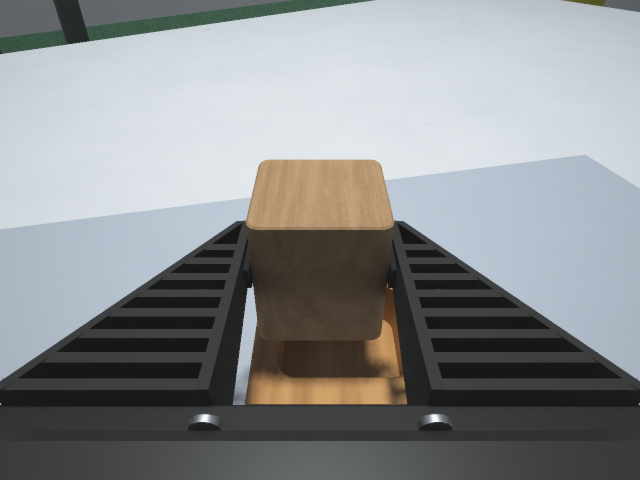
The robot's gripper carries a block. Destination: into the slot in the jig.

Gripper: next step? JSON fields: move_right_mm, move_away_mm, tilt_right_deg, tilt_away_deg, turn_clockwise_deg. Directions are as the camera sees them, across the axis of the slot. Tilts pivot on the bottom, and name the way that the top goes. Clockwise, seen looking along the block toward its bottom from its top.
{"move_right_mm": 6.4, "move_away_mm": 2.3, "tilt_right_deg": 0, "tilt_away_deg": 0, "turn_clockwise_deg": 0}
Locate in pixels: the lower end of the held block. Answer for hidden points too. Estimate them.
(320, 297)
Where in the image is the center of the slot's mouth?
(341, 323)
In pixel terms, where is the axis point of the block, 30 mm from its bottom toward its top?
(320, 207)
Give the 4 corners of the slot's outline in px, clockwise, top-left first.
(284, 282), (394, 282), (412, 374), (275, 374)
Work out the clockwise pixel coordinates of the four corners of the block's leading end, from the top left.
(270, 262), (369, 262), (380, 340), (259, 340)
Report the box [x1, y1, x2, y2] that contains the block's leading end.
[259, 262, 380, 340]
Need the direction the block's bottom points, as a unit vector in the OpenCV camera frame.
[0.00, 0.80, 0.60]
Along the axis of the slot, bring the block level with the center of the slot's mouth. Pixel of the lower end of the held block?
(320, 328)
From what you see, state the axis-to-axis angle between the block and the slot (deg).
0 degrees
